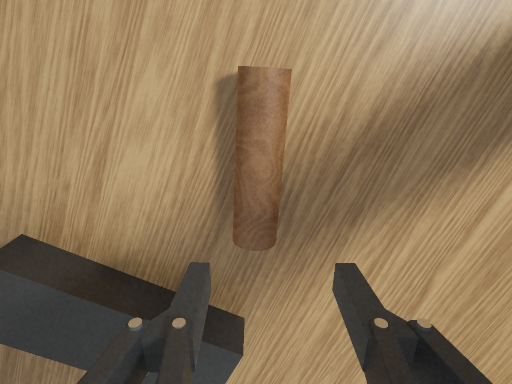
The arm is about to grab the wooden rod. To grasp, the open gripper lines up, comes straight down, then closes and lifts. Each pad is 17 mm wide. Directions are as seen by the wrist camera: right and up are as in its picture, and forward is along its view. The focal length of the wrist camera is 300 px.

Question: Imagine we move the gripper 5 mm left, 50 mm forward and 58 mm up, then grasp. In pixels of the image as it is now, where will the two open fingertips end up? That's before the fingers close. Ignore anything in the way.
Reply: (215, 166) and (306, 167)

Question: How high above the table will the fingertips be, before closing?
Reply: 33 mm

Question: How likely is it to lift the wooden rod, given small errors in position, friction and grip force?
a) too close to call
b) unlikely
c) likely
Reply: b
